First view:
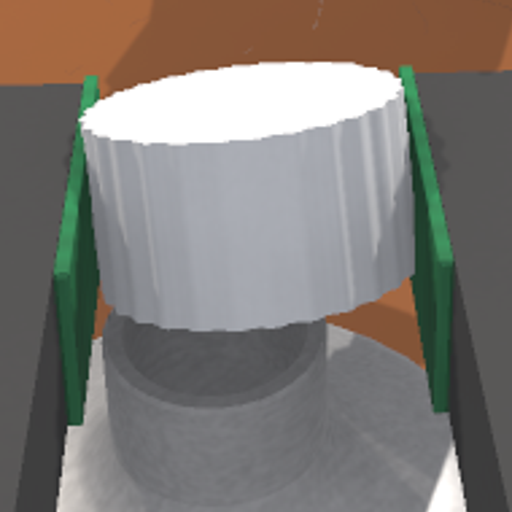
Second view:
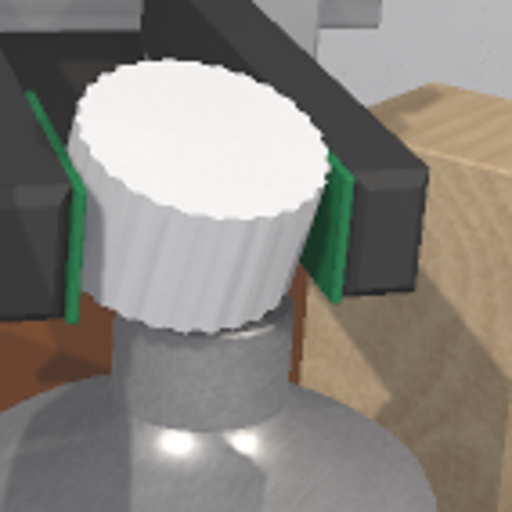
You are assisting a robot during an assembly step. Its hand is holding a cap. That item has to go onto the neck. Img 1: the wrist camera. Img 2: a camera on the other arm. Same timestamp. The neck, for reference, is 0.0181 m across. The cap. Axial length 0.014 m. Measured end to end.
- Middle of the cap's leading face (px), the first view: (260, 270)
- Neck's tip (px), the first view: (214, 329)
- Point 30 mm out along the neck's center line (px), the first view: (199, 7)
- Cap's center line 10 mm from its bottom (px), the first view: (247, 146)
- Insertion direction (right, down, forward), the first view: [0.01, 0.87, 0.49]
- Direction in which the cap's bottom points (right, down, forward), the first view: [0.10, 0.98, 0.16]
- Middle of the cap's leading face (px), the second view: (172, 244)
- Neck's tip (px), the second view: (205, 298)
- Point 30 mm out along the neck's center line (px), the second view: (225, 11)
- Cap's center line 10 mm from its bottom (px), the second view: (196, 166)
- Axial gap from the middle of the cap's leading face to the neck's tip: 6.0 mm
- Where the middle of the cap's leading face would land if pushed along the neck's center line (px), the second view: (169, 300)
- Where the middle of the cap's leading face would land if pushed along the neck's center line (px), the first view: (262, 328)
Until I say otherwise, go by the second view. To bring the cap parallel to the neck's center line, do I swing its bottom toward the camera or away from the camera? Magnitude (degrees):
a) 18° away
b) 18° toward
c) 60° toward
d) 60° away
b
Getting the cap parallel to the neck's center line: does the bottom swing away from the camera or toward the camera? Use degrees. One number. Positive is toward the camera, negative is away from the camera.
+18
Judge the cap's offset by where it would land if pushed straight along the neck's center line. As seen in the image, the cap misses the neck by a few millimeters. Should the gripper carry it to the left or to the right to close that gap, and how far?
To the right, 3.7 mm
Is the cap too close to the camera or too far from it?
Too close
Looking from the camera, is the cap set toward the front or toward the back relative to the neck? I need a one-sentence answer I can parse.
It is set toward the front.
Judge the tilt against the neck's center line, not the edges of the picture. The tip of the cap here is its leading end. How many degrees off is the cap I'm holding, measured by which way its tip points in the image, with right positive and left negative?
-10°
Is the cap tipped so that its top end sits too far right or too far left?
right
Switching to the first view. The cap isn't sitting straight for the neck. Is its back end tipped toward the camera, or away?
Away
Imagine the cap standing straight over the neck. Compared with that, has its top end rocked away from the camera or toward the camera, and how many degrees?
Away from the camera, 21 degrees.
